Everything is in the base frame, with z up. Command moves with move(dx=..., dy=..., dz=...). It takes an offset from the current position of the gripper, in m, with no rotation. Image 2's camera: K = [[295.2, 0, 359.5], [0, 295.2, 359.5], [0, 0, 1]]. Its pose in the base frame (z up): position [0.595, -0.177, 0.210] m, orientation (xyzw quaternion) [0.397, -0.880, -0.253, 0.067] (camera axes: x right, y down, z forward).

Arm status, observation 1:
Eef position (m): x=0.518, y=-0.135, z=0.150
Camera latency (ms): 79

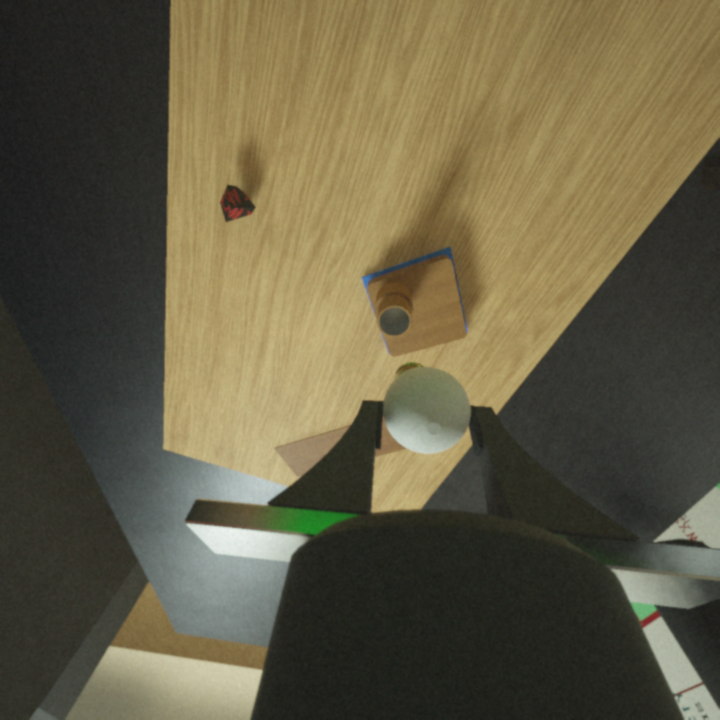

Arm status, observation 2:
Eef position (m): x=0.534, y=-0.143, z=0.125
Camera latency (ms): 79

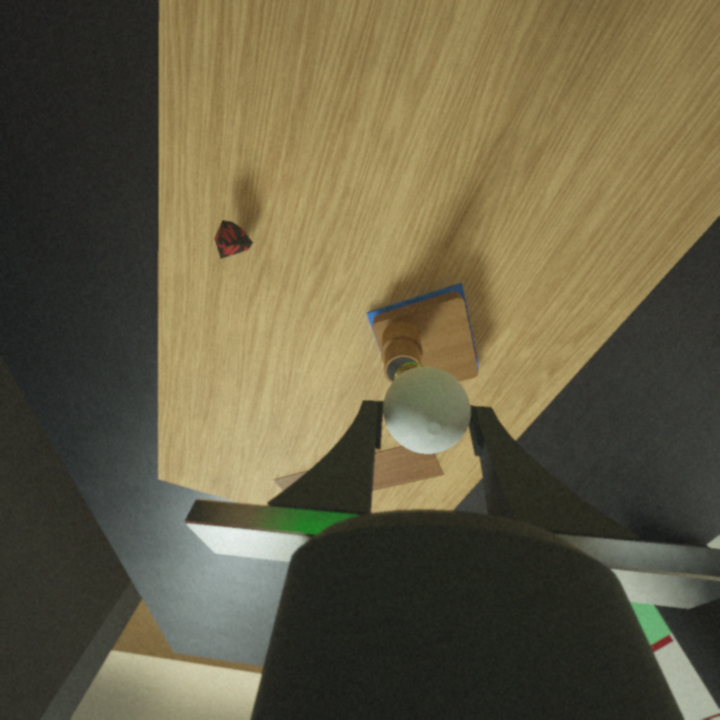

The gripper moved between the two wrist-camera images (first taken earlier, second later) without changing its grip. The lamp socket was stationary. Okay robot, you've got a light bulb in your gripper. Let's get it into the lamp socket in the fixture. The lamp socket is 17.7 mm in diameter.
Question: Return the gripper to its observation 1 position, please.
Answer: move(dx=-0.016, dy=0.008, dz=0.025)

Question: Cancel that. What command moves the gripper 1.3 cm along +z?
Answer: move(dx=0.000, dy=0.000, dz=0.013)

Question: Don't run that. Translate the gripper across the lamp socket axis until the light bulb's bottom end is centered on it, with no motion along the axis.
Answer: move(dx=-0.004, dy=0.007, dz=0.000)

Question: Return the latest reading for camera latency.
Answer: 79 ms
